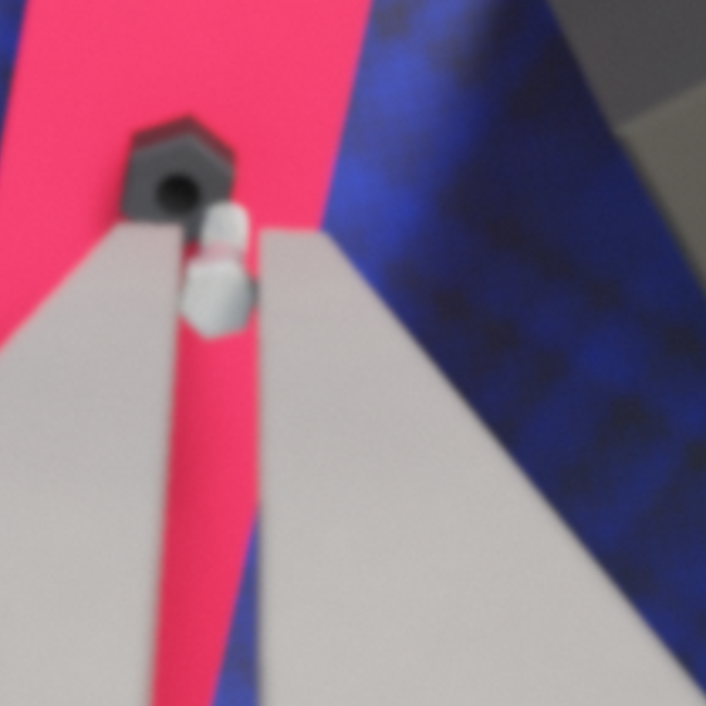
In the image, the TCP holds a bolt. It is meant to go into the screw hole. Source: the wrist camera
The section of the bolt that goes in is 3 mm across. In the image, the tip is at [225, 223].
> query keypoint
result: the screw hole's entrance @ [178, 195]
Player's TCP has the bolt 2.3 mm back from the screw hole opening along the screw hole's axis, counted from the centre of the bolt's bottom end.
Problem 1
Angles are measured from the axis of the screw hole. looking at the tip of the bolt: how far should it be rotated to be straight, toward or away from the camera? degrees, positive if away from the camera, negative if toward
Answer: -3°
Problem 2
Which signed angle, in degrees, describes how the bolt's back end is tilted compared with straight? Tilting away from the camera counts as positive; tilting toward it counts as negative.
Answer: -3°
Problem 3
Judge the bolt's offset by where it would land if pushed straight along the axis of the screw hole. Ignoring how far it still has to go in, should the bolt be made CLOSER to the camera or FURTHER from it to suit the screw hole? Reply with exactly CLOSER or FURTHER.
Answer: CLOSER
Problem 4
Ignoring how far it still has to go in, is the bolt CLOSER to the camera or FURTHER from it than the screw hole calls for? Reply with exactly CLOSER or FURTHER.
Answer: FURTHER
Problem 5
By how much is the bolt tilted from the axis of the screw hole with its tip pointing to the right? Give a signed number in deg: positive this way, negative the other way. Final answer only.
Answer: 2
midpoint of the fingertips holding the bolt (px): [219, 256]
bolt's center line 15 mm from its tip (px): [218, 297]
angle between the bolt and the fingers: 3°
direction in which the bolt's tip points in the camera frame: [0.10, -0.26, 0.96]
